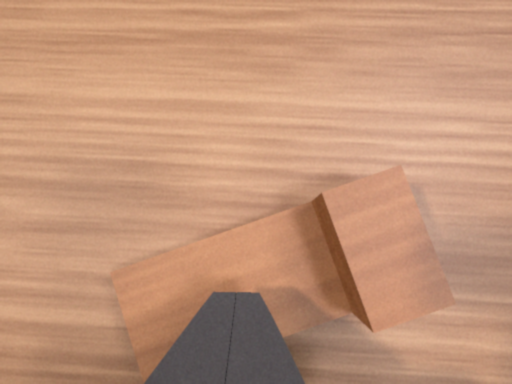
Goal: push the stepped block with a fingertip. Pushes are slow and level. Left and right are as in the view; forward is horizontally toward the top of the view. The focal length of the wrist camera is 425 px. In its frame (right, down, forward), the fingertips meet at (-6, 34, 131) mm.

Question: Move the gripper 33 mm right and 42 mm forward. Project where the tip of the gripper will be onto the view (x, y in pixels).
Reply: (341, 167)

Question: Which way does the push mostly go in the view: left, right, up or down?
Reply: up

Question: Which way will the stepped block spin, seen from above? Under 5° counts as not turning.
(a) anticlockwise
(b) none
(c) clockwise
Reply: c
